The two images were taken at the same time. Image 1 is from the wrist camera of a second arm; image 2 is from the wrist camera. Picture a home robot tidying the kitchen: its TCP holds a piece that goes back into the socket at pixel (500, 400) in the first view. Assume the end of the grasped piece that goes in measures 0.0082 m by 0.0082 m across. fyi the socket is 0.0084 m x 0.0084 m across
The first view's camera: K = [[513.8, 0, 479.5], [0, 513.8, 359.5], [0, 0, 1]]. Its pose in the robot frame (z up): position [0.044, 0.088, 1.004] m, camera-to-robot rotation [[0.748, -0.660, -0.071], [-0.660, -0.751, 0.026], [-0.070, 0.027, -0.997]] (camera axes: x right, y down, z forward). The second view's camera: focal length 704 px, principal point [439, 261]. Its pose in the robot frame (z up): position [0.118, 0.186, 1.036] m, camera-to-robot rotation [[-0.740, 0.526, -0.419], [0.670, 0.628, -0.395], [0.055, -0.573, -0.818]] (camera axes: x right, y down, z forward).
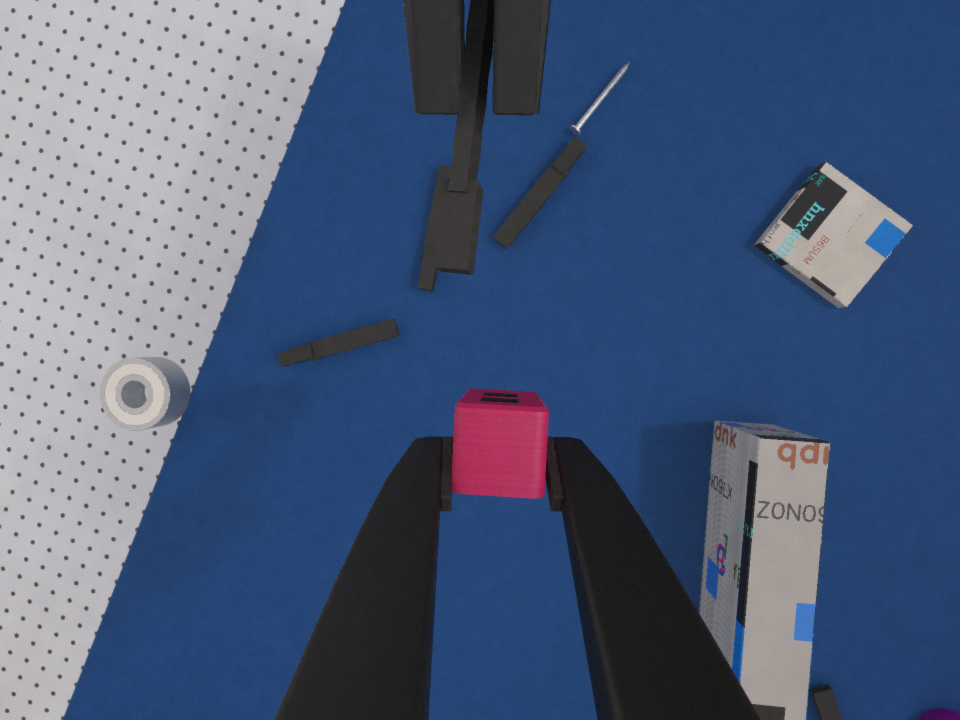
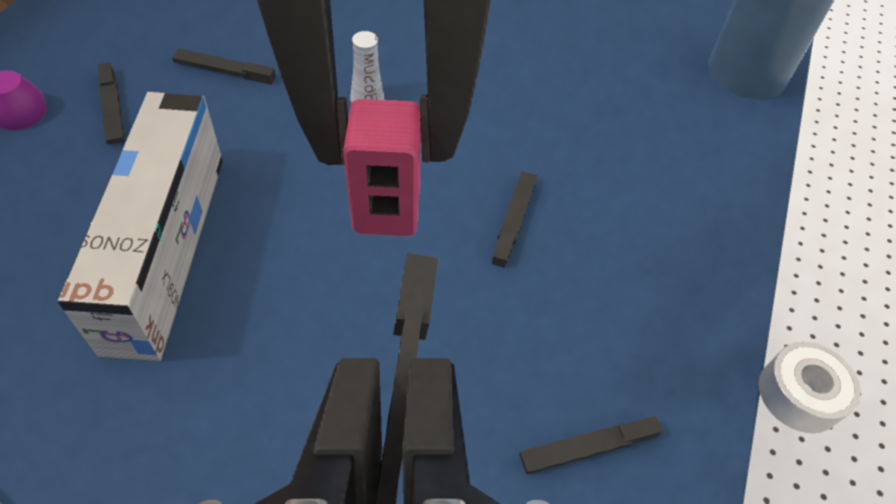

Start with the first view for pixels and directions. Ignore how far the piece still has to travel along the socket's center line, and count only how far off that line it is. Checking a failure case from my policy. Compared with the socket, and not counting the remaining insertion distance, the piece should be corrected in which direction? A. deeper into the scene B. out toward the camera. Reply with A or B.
B
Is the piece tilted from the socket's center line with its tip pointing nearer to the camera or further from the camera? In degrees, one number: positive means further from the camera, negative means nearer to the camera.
1
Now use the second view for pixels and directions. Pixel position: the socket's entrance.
[382, 176]
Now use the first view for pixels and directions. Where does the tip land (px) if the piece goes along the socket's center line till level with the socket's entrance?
[447, 397]
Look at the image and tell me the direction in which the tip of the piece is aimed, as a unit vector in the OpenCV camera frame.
[-0.12, 0.99, 0.05]
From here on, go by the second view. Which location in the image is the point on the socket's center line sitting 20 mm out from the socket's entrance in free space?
[376, 232]
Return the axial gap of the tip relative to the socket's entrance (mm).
29.5 mm
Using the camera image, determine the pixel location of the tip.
[420, 263]
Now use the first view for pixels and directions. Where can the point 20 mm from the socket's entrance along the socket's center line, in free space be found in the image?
[504, 314]
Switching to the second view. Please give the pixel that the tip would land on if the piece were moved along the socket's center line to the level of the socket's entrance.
[426, 179]
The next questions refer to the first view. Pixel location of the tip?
[453, 271]
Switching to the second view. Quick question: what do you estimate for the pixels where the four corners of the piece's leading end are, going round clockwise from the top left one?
[407, 252], [437, 257], [433, 274], [404, 269]
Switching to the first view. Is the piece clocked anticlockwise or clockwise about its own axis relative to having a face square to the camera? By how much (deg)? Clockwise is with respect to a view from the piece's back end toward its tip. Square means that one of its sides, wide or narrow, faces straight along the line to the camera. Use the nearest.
clockwise, 13 deg
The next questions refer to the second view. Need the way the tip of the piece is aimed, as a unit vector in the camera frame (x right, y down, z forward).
[0.10, -0.80, 0.59]
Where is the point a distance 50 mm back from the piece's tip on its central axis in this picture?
[393, 446]
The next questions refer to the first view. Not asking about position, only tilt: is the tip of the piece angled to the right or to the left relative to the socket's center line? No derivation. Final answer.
left
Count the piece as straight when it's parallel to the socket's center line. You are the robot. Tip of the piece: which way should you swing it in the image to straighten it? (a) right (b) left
a
